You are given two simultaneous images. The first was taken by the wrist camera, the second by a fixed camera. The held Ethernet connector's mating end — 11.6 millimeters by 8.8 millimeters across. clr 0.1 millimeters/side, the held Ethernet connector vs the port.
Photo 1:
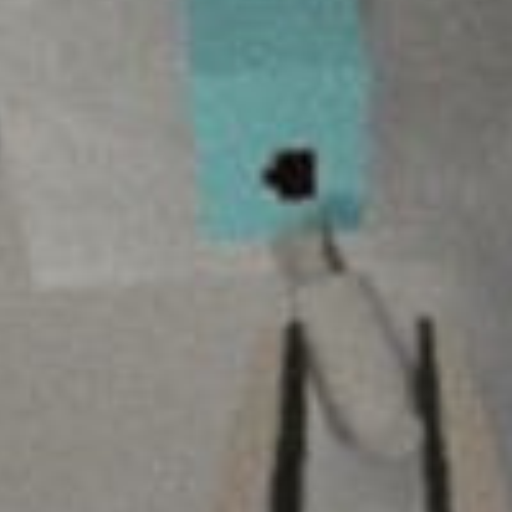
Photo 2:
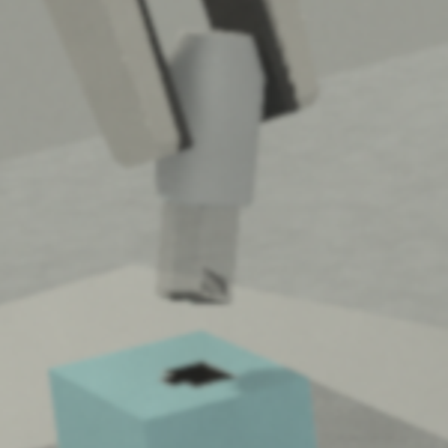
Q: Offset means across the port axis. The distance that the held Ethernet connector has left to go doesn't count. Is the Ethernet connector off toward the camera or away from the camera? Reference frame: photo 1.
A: away from the camera
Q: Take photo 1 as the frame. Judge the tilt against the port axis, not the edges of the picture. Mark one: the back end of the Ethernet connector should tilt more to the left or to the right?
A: left
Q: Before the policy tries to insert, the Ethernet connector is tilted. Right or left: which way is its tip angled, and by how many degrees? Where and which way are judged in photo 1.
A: Left, 13 degrees
